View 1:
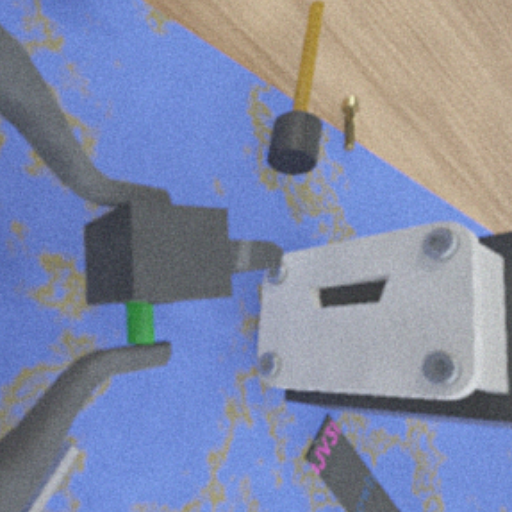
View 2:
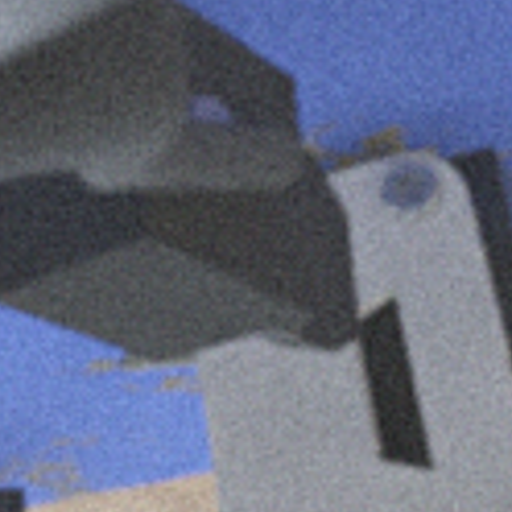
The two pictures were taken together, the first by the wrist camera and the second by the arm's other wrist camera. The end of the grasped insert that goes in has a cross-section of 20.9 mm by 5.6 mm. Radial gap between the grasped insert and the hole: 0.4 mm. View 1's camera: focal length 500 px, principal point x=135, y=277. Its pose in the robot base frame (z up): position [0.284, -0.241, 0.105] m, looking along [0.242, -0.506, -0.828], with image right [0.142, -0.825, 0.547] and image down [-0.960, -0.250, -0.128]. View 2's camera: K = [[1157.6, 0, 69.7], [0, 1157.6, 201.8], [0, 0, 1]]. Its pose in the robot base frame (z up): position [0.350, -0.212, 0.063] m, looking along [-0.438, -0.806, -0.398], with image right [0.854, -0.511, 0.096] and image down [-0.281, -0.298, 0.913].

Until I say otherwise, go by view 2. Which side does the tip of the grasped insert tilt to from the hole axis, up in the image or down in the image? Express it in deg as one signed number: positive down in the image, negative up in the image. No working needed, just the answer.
5
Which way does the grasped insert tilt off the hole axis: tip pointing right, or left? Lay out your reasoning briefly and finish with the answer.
Tip at x=340, y=279
20 mm back along its center line: x=216, y=216
If it were straight, that would be at x=266, y=223
The difference has a component of 52.6 px left
At about 10.64 px/mm, that's 52.6 / 10.64 = 4.9 mm
Its rear end leans asin(4.9 / 20) = 14° that way, so its tip points right
Final answer: Right
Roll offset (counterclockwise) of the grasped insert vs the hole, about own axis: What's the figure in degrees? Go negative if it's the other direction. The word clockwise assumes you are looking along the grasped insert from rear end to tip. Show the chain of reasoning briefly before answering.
Across its tip, its midline runs from x=334, y=222 to x=346, y=338
Matched to the hole, that would run from x=332, y=223 to x=349, y=337
So it's rolled about 3° clockwise
Final answer: -3
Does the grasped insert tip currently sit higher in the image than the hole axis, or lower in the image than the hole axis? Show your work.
Tip at x=340, y=279, hole at x=387, y=380
Gap along the axis ≈ 21.8 mm
Pushed straight in, it lands at x=400, y=324
Its miss has a component of 54.2 px up in the image
Scale that way ≈ 8.52 px/mm
Offset = 54.2 / 8.52 = 6.4 mm
Final answer: Higher
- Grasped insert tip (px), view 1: x=264, y=261
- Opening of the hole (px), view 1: x=345, y=292
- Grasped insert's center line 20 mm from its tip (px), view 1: x=191, y=259
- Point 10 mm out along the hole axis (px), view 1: x=319, y=282
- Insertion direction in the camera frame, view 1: [0.83, 0.25, 0.51]
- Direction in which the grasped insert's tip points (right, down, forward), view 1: [0.89, 0.00, 0.45]
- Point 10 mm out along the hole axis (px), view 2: x=360, y=364
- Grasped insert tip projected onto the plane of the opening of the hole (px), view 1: x=324, y=284
